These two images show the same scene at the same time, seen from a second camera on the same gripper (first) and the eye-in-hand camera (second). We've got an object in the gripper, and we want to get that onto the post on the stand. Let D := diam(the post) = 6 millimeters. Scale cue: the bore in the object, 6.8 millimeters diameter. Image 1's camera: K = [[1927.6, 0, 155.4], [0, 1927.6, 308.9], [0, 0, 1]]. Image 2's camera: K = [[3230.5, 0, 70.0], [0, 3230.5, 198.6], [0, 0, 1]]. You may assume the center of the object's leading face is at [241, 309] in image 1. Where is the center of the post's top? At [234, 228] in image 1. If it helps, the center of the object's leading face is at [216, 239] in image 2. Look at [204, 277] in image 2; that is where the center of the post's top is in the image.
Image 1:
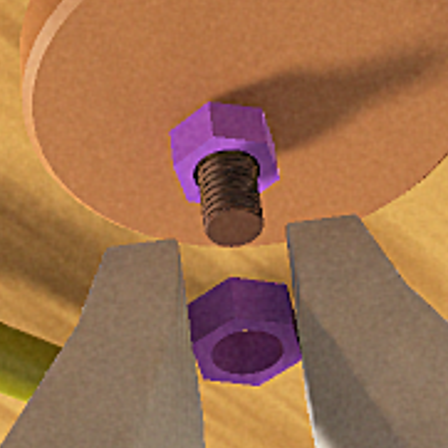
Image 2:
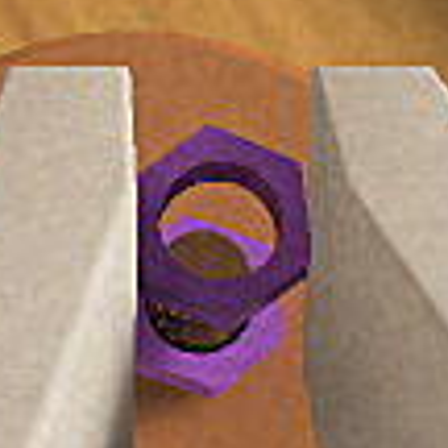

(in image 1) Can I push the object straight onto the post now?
Yes. It's lined up and straight, so guide it straight on.
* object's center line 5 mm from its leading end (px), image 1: [247, 351]
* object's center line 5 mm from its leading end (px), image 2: [220, 220]
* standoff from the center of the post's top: 10.0 mm
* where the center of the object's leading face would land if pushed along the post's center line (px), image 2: [209, 274]
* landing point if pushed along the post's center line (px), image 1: [231, 230]
